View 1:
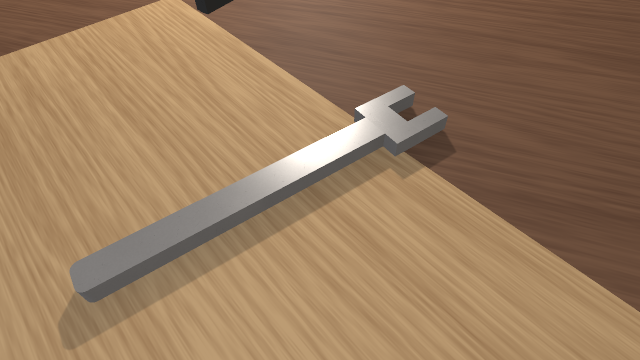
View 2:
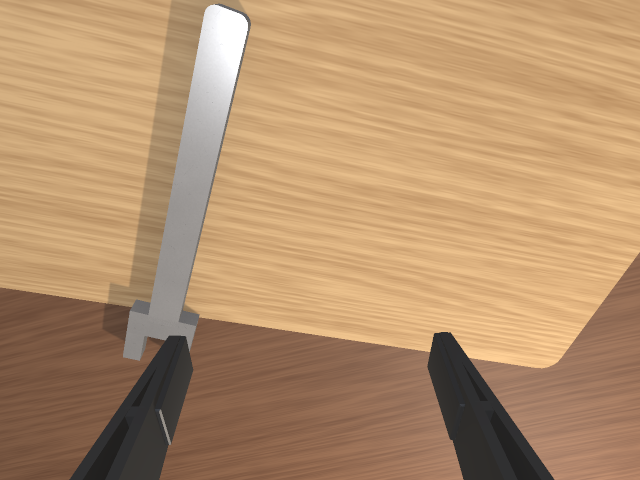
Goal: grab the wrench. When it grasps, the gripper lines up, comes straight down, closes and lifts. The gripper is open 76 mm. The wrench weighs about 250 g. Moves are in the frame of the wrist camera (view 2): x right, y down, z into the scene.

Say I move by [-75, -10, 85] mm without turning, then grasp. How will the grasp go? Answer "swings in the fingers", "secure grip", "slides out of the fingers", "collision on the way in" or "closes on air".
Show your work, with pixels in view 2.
Open fingertips: [96, 289] and [243, 288]
Their height above the table: 6 mm
Way in: clear.
The fingers overlap it by 3 mm from their tips.
Width at the pads: 21 mm
Once gripped, the pads press on it head-on.
Weight: about 250 g
Center of mass: [181, 238], 31 mm horizontally from the middle of where it's gripped
The pads can hold that.
Answer: secure grip
